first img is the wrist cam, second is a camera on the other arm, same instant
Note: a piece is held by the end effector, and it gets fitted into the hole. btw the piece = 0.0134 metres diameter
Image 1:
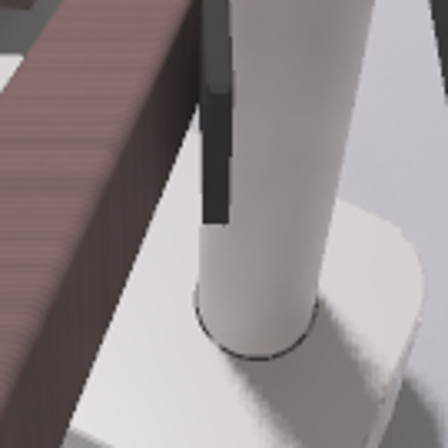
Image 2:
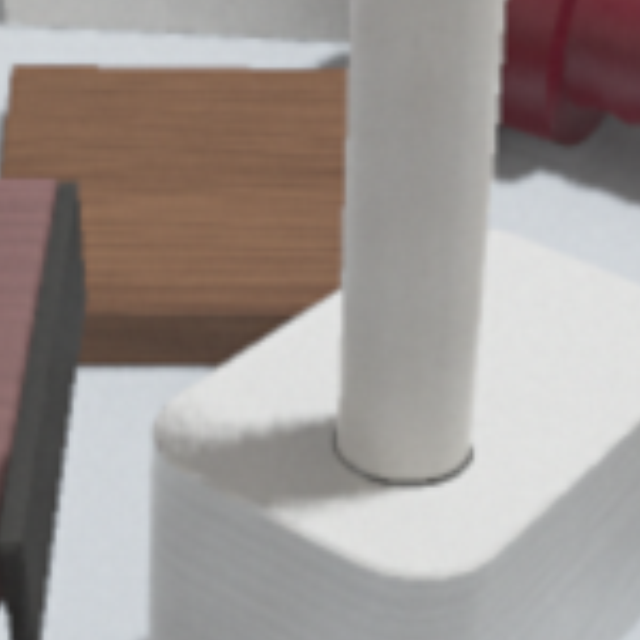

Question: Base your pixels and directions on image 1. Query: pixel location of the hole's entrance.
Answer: (255, 300)
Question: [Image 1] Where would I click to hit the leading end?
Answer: (255, 298)
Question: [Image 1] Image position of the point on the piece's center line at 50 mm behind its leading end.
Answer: (275, 126)
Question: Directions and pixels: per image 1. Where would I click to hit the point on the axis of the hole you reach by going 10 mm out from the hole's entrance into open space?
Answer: (259, 267)
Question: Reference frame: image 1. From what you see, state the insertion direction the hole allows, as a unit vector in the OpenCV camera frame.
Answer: [0.00, 0.57, 0.82]
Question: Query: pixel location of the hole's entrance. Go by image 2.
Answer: (402, 444)
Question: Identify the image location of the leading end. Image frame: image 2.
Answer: (403, 441)
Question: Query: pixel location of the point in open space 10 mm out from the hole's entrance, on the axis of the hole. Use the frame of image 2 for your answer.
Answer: (413, 360)
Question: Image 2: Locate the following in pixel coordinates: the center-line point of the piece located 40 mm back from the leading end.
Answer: (424, 69)
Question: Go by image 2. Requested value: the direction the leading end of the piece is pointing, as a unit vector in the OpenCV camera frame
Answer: [-0.01, 0.86, 0.50]
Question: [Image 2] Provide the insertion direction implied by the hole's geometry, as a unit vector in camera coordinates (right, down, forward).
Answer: [-0.06, 0.86, 0.51]
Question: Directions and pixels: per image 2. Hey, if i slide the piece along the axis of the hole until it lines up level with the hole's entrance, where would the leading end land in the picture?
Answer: (403, 444)
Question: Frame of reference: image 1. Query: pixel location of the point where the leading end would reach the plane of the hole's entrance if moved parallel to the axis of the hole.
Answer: (255, 299)
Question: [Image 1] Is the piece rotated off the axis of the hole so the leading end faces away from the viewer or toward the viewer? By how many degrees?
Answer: Away, 3°
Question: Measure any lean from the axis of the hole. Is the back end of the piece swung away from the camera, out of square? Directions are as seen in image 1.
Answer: No
